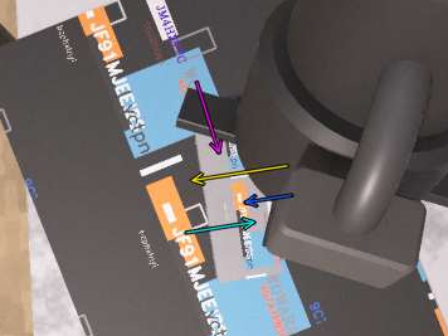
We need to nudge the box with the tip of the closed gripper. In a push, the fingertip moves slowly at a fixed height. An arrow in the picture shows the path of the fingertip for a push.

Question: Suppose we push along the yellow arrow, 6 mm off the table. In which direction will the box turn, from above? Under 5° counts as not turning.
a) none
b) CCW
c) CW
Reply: b
